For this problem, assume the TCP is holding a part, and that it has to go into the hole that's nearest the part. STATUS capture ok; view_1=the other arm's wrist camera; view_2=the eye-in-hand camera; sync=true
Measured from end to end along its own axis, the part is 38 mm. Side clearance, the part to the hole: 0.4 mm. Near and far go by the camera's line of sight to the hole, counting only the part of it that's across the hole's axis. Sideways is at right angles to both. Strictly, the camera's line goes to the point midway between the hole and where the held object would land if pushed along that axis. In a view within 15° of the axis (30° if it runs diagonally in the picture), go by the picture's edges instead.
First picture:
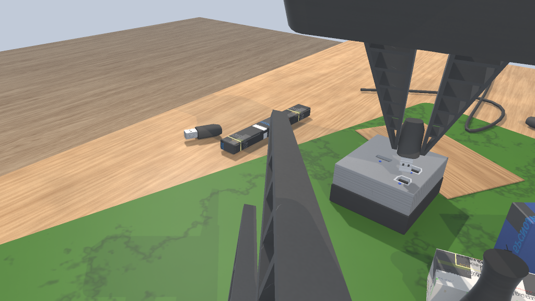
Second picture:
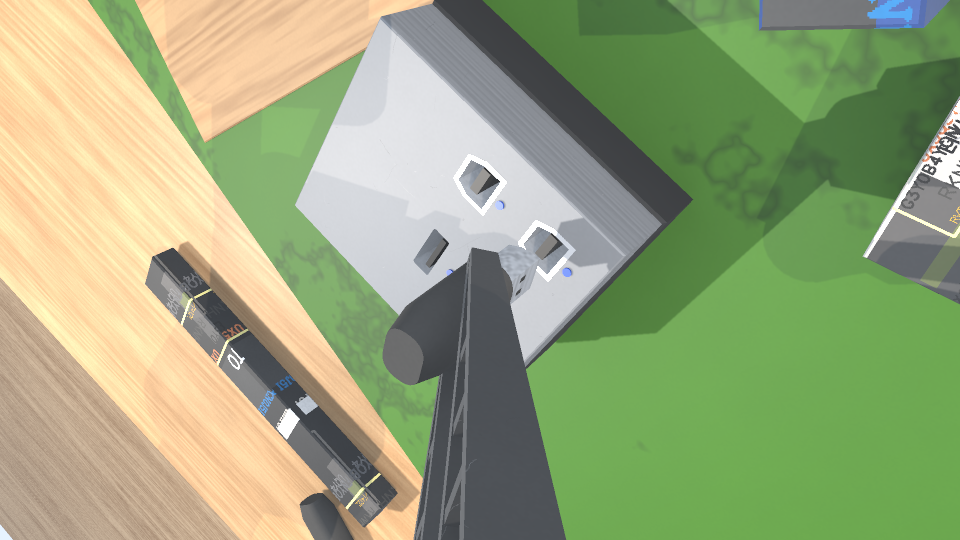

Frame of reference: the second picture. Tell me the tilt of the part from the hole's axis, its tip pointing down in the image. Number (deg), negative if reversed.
-1
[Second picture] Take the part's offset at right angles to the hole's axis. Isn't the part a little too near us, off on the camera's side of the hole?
No
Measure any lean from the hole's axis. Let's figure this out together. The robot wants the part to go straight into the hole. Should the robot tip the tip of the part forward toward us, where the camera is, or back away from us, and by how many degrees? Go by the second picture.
Back away from us, 2 degrees.
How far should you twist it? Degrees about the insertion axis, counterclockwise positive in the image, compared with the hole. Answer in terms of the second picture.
-16
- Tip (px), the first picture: (405, 169)
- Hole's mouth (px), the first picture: (403, 179)
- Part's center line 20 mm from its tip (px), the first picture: (409, 144)
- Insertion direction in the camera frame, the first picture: [-0.04, 0.88, 0.48]
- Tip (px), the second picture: (520, 263)
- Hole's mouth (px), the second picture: (544, 248)
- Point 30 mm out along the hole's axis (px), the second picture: (459, 310)
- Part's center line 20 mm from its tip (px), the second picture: (463, 309)
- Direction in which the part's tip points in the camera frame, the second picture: [0.57, -0.43, 0.70]
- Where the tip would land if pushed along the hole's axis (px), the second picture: (540, 249)
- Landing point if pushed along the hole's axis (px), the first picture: (402, 179)
